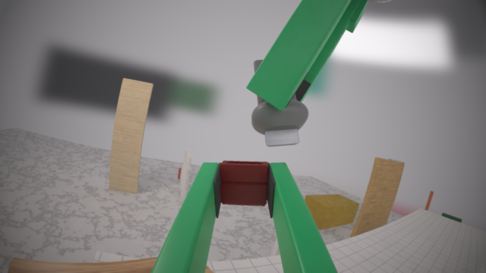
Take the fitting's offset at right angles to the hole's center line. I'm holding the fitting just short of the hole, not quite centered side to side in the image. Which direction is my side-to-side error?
Rightward.
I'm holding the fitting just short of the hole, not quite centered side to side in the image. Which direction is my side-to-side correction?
Leftward.
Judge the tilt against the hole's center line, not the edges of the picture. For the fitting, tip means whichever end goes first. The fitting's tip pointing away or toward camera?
toward
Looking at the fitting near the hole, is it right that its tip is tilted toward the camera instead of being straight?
Yes
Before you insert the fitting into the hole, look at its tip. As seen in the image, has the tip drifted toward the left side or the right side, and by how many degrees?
The right side, 6 degrees
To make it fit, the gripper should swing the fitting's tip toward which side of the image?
Left
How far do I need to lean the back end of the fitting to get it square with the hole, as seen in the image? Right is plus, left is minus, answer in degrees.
6°
